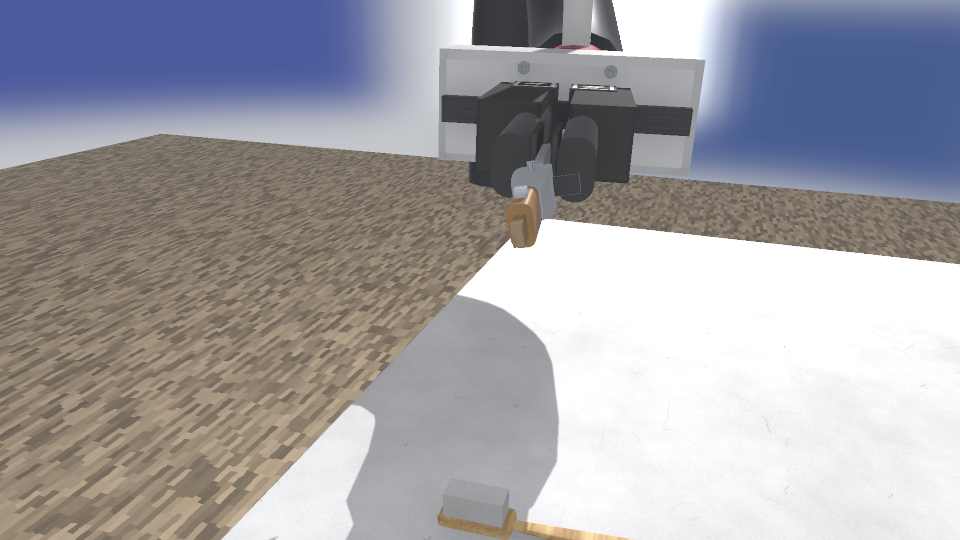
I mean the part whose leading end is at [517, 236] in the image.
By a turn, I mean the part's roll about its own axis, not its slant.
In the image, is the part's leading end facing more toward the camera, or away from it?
Toward
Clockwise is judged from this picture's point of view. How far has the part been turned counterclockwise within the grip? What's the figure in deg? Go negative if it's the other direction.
11
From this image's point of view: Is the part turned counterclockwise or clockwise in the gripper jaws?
Counterclockwise
